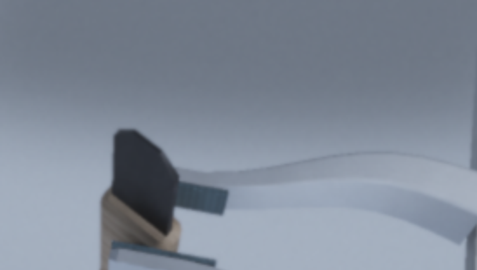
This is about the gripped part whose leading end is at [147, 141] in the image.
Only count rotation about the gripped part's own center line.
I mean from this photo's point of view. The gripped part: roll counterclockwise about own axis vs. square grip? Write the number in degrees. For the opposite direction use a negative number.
-28
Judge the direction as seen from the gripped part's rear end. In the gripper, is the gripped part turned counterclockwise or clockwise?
Counterclockwise
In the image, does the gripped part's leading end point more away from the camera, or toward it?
Toward
